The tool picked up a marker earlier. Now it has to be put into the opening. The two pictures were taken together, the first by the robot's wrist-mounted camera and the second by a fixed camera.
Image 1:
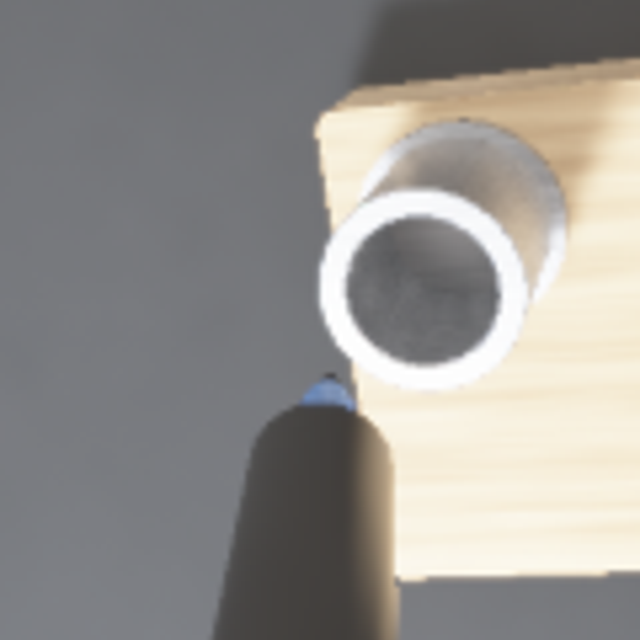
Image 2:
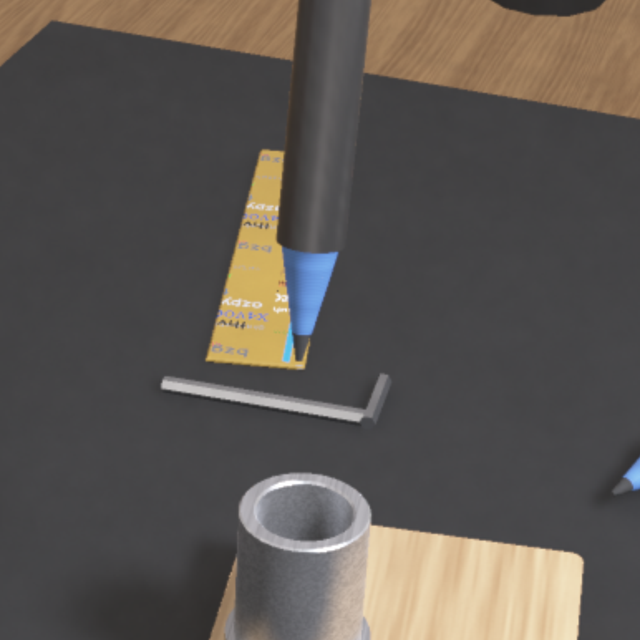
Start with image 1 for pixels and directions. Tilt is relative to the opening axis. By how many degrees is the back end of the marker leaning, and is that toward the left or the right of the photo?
12°, toward the right.

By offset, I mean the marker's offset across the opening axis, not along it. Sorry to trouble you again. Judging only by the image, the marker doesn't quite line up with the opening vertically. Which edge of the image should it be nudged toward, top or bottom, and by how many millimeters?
Bottom, 2 mm

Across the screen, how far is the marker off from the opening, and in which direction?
3 mm to the left

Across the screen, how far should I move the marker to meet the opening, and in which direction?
3 mm to the right
